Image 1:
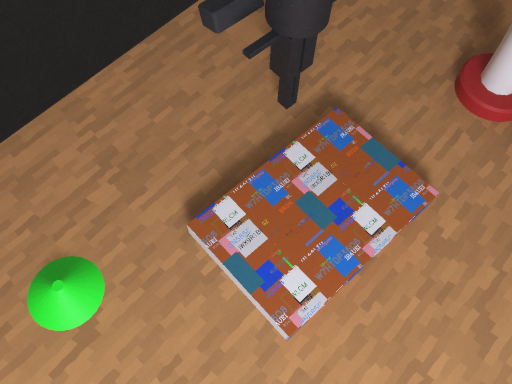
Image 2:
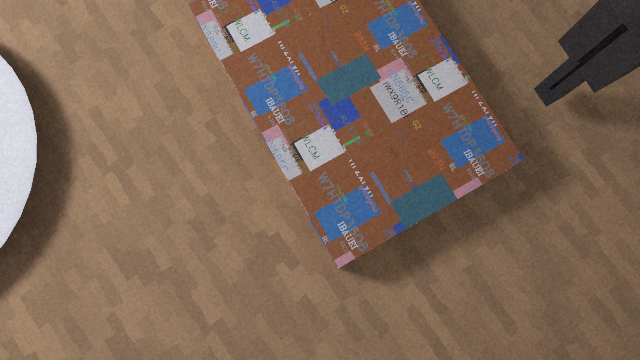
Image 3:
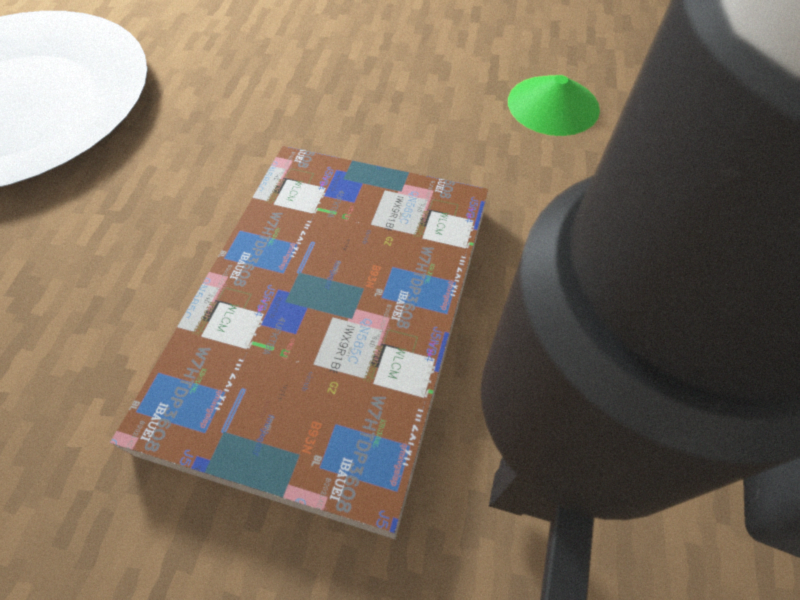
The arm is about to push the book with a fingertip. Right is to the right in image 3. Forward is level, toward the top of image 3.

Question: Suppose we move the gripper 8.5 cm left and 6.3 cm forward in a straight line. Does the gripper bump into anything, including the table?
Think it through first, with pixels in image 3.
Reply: Path of the gripper's tip: (507, 495) to (337, 372)
Height above the table: 1.4 cm to 1.4 cm
After 4.2 cm, a finger hits the book at (417, 448).
Answer: Yes
